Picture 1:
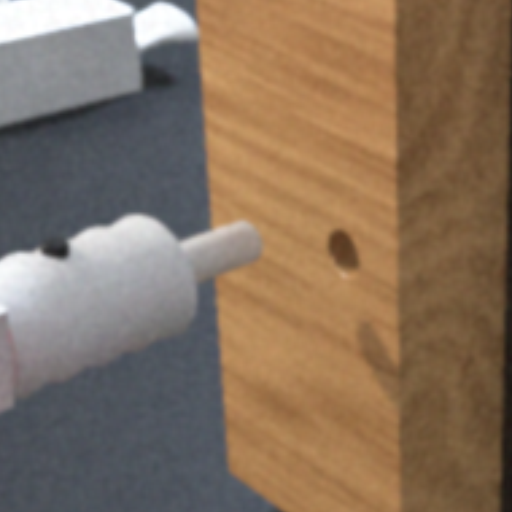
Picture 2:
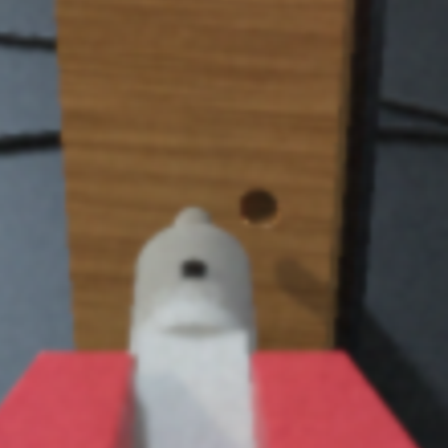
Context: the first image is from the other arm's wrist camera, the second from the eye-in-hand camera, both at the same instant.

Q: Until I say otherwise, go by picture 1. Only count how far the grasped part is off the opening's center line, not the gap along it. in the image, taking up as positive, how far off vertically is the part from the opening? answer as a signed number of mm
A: +4.7 mm
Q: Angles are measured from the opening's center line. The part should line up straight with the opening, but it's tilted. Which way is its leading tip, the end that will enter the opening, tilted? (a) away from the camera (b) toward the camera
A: a
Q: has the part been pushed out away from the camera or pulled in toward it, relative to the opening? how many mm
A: pushed out away from the camera, 5.8 mm
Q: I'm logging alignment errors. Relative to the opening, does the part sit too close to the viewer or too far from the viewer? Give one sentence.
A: It sits too far from the viewer.
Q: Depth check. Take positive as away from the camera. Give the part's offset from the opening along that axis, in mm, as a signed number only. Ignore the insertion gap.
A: +5.8
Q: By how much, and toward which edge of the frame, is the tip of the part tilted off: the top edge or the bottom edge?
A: 2° toward the top edge
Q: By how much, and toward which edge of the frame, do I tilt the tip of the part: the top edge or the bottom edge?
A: 2° toward the bottom edge
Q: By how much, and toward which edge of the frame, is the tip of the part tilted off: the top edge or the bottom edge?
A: 2° toward the top edge
